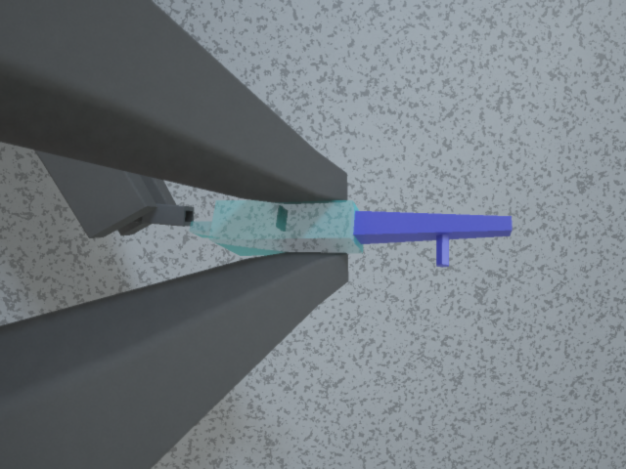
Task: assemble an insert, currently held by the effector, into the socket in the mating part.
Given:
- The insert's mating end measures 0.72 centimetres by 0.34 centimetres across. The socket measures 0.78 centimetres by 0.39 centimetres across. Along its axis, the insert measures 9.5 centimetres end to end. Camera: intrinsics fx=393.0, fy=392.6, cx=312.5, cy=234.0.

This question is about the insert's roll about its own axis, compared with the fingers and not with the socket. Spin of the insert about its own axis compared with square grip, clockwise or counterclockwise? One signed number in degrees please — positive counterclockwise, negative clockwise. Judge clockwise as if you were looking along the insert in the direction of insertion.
-19
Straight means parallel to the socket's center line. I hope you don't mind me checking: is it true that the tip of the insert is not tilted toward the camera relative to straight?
Yes
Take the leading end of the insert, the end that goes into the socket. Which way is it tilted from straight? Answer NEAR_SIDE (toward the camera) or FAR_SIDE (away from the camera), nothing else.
FAR_SIDE
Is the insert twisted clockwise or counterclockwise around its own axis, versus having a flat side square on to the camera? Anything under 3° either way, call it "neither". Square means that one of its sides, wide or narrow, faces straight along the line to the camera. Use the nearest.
Clockwise
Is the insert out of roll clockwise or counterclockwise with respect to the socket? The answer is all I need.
Clockwise
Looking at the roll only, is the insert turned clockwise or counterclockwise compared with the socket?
Clockwise
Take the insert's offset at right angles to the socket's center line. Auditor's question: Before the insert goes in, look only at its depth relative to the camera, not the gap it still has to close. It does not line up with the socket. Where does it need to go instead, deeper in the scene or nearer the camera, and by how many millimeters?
Deeper in the scene, 2.8 mm
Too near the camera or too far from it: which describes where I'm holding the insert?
Too near the camera.
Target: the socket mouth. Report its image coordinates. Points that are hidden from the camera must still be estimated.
(188, 216)
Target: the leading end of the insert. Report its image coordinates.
(196, 229)
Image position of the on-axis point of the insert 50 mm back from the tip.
(339, 228)
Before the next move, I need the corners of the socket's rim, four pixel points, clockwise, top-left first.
(185, 210), (192, 210), (192, 222), (184, 222)
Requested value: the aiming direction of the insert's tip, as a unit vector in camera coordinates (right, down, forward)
[-0.94, 0.01, 0.35]
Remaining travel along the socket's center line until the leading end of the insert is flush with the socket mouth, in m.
0.0037 m
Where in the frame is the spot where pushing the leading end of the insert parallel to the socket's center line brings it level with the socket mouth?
(185, 228)
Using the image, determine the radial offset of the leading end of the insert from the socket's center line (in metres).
0.0051 m
